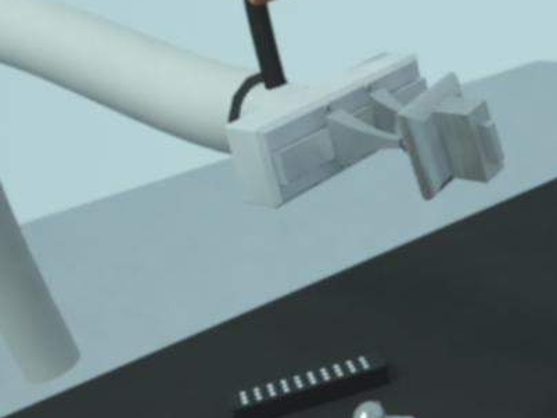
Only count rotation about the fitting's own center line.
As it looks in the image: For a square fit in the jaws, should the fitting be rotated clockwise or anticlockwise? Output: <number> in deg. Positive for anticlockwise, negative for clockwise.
-9
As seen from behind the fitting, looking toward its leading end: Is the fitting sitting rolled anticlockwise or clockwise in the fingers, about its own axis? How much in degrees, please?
clockwise, 9°
